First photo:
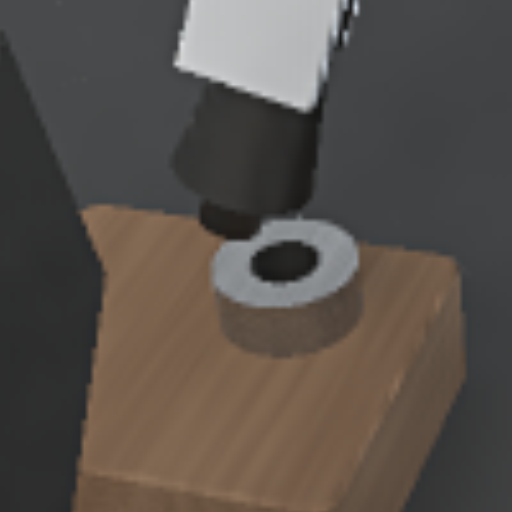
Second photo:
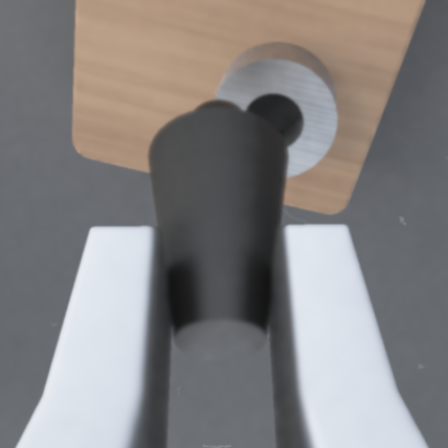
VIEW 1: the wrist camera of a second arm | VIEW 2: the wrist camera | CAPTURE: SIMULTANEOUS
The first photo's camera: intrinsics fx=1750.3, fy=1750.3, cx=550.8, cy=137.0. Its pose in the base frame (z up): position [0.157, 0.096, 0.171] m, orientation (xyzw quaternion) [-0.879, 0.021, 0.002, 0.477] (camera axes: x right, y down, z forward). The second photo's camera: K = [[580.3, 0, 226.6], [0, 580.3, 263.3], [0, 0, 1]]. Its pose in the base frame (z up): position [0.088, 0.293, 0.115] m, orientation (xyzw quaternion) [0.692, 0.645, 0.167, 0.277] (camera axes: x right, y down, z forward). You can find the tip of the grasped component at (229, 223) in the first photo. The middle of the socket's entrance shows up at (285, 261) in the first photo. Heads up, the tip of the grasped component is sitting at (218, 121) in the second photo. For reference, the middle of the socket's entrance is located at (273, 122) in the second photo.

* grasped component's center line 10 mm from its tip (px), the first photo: (248, 158)
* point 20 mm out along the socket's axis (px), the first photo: (268, 137)
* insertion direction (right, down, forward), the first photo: [0.02, 0.84, 0.54]
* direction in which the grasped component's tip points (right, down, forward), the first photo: [-0.32, 0.85, 0.42]
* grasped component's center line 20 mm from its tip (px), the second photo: (219, 239)
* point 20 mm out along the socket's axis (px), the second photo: (263, 185)
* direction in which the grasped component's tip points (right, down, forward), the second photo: [-0.02, -0.83, 0.55]
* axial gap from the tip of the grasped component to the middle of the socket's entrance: 11 mm
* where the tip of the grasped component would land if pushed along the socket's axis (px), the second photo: (228, 91)
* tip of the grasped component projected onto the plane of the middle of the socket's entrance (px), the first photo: (239, 293)

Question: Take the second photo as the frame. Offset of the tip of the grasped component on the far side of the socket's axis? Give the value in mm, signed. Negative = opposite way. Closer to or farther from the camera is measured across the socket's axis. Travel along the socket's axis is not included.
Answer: -3

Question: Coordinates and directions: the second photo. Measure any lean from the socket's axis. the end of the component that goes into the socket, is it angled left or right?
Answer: left

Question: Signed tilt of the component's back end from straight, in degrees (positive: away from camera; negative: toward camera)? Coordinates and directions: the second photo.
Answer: +18°

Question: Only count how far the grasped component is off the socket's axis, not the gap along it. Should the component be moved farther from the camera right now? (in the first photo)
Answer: Yes

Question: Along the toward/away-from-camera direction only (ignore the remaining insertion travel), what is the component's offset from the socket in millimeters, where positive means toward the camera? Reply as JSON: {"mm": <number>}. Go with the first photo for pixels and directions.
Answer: {"mm": 5}
